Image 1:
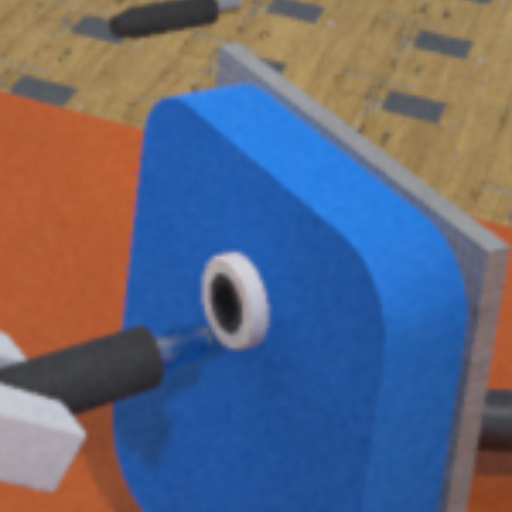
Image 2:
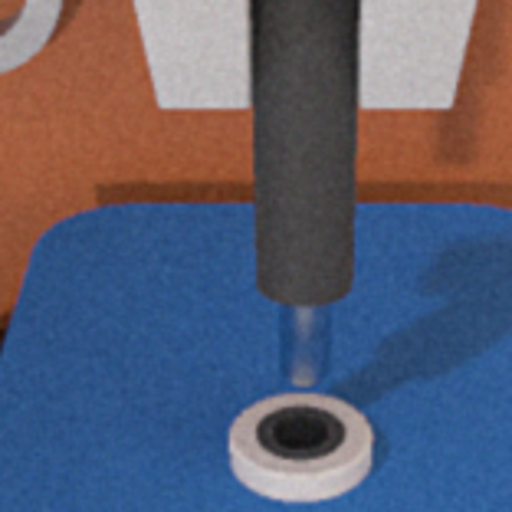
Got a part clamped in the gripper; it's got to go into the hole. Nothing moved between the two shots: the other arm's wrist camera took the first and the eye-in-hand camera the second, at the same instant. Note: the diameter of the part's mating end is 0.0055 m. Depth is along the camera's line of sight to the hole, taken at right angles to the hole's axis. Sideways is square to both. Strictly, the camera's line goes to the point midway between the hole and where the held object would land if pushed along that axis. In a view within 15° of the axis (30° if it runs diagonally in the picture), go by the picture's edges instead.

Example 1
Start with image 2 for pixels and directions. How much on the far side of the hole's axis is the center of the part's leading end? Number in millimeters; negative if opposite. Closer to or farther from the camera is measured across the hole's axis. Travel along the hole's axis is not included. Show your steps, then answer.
Image 2: tip at [304, 375], hole at [300, 432]
Image 1: tip at [205, 338], hole at [226, 303]
Let g be the gap along the axis, d the offset away from image 2's camera, and s the offset to the right in image 2
s ≈ 0.4 mm
In image 2 it looks 6.0 mm out along the axis: 0.8 g + 0.6 d = 6.0
In image 1 it looks 4.4 mm across the axis (down is positive): 0.78 d - 0.62 s = 4.4
Solving: g = 3.0 mm, d = 6.0 mm
So: 6.0

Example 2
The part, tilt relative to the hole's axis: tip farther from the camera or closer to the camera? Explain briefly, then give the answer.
If it were straight, the part would be seen about 55° from end-on
It's seen about 58° from end-on
Its tail end leans 58 - 55 = 3° farther from the camera, so its tip points closer to the camera
So: Closer

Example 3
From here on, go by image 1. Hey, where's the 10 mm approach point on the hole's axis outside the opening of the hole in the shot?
[174, 316]

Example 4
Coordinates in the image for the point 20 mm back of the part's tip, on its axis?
[98, 372]

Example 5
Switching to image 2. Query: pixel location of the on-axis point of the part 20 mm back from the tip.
[304, 200]

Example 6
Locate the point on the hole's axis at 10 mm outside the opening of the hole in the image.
[300, 352]

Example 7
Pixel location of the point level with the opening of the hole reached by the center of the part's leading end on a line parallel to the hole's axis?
[304, 399]

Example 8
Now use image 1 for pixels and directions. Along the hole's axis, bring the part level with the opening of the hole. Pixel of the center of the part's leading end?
[220, 333]
